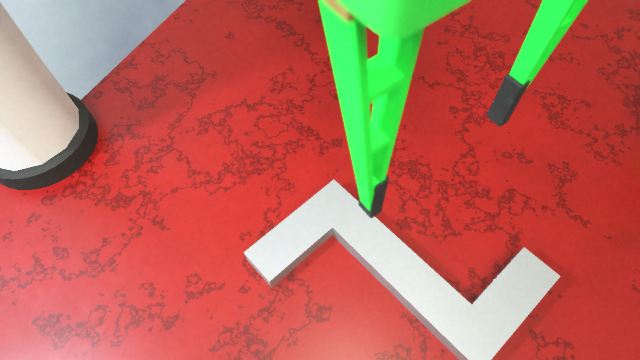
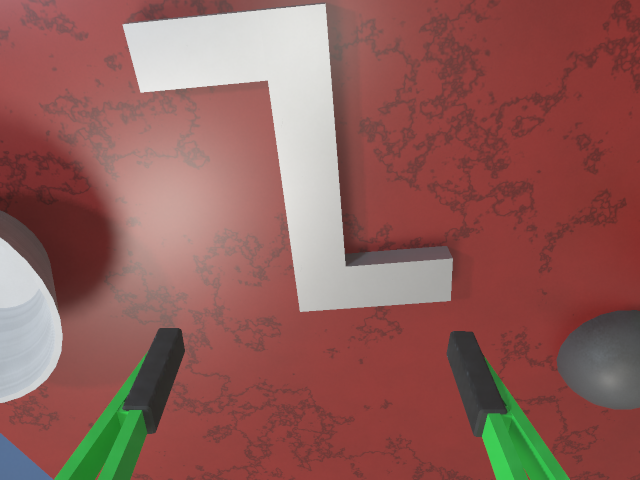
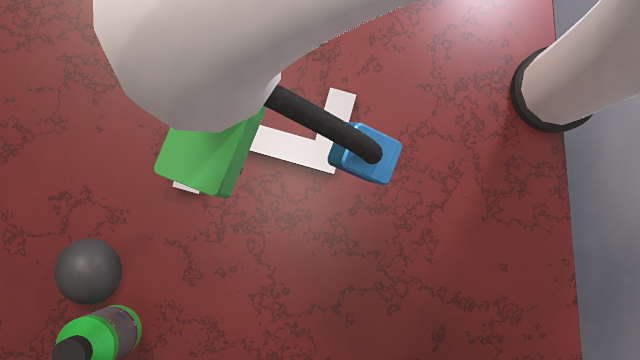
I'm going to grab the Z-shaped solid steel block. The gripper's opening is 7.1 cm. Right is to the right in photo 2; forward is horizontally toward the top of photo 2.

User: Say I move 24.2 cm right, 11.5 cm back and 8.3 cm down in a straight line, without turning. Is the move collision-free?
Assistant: No
